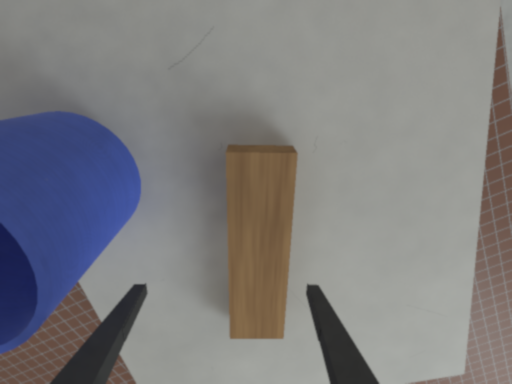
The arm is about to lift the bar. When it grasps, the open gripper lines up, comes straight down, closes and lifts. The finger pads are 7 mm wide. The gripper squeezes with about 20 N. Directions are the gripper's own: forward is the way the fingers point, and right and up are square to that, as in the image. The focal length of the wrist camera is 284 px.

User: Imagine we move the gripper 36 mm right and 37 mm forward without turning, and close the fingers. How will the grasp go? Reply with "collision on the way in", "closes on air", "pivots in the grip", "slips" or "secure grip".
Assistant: secure grip

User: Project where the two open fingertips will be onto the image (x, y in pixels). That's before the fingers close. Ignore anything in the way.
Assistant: [220, 248] and [349, 249]
